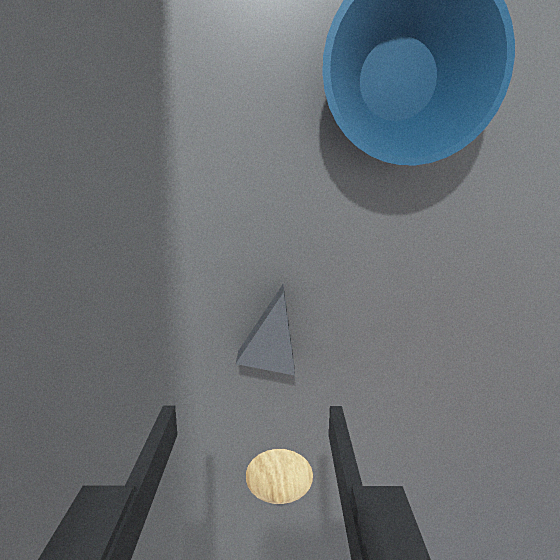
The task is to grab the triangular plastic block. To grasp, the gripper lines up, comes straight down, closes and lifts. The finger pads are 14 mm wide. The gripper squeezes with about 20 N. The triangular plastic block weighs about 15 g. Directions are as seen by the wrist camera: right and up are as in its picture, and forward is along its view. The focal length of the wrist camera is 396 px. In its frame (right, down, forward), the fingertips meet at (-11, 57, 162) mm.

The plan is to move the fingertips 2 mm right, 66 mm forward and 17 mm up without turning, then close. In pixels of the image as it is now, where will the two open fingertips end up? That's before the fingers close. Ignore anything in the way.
(211, 349) and (319, 350)

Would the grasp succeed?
No.

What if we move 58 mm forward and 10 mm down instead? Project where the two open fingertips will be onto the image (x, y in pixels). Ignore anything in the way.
(204, 400) and (315, 401)

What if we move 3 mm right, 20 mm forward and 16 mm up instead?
(195, 368) and (330, 368)
